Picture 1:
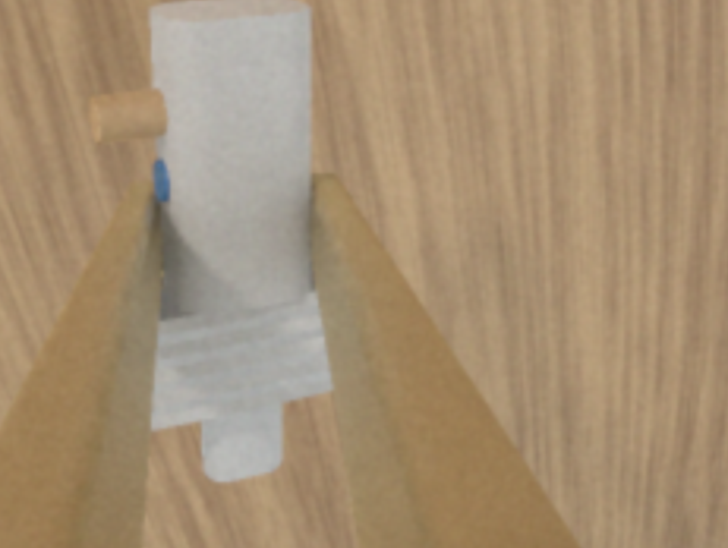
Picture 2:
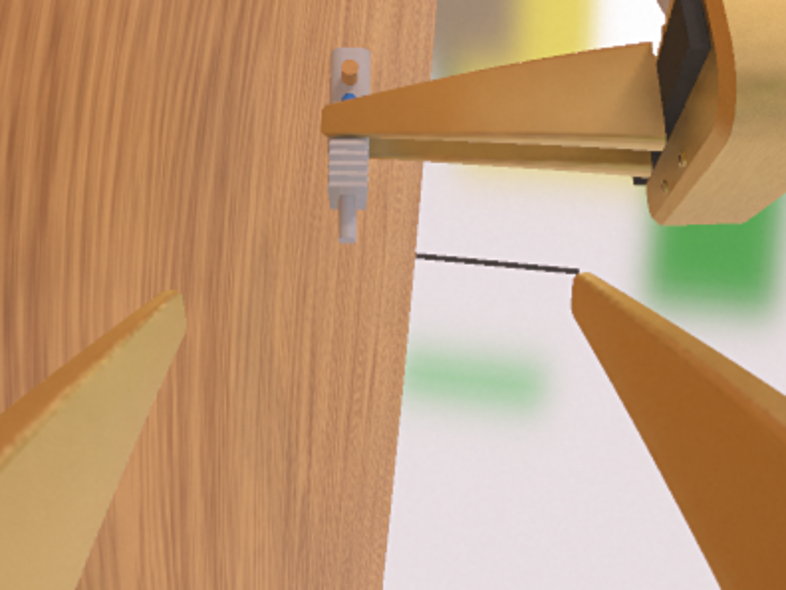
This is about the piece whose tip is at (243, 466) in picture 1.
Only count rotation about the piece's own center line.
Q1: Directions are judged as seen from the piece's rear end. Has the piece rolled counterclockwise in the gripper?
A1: yes
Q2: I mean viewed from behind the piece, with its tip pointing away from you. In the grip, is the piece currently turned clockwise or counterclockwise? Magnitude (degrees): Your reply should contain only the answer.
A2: counterclockwise, 19°
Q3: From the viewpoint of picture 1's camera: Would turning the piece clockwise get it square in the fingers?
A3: yes
